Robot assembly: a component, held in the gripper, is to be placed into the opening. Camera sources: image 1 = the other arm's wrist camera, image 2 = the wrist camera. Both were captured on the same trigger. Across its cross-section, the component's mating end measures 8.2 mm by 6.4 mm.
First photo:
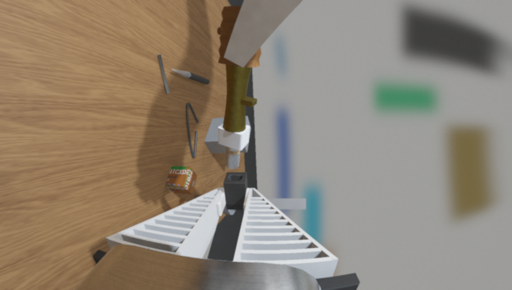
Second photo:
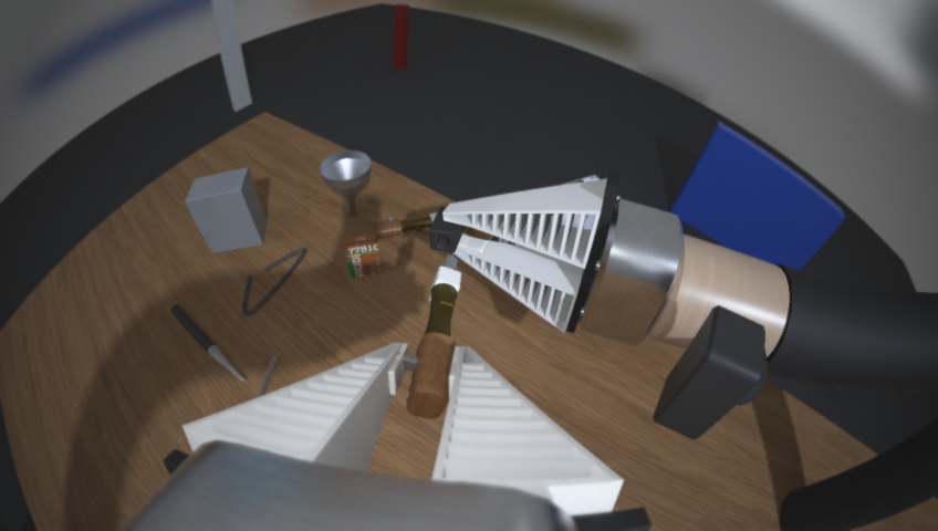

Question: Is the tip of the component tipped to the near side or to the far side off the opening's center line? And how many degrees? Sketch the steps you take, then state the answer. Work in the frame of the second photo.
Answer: If it were straight, the component would be seen about 46° from end-on
It's seen about 36° from end-on
Its rear end leans 46 - 36 = 10° to the near side, so its tip points to the far side
Final answer: Far side, 10°
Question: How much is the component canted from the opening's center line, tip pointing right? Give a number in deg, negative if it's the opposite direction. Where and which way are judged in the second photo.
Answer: -7
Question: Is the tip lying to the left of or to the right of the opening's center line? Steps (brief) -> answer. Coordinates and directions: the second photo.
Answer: Tip at (449, 260), opening at (441, 241)
Gap along the axis ≈ 13.9 mm
Pushed straight in, it lands at (456, 243)
Its miss has a component of 14.0 px right
Scale that way ≈ 1.8 px/mm
Offset = 14.0 / 1.8 = 7.8 mm
Final answer: Right
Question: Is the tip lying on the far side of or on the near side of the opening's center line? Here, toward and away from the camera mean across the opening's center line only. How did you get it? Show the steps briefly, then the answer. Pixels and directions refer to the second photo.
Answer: The second photo: tip at (449, 260), opening at (441, 241)
The first photo: tip at (232, 165), opening at (235, 177)
Let g be the gap along the axis, d the offset away from the second photo's camera, and s the offset to the right in the second photo
s ≈ 7.8 mm
In the second photo it looks 7.3 mm out along the axis: 0.69 g + 0.73 d - 0.02 s = 7.3
In the first photo it looks -1.4 mm across the axis (right is positive): -0.87 d - 0.49 s = -1.4
Solving: g = 13.8 mm, d = -2.8 mm
Final answer: Near side
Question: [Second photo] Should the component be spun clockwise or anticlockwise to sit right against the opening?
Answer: anticlockwise
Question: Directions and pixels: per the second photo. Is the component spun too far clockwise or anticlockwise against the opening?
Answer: clockwise
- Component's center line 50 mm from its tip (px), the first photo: (237, 84)
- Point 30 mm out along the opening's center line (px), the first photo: (232, 135)
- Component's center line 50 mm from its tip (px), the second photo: (438, 330)
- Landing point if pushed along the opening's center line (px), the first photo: (233, 183)
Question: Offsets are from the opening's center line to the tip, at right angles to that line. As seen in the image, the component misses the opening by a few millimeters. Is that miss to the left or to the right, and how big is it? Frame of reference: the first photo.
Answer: To the left, 1.4 mm
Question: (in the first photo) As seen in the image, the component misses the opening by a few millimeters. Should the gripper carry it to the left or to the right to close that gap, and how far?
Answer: To the right, 1.4 mm
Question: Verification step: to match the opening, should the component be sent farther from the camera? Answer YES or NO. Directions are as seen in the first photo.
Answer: YES
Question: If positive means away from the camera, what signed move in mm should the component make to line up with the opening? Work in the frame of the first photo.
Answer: +8.1 mm
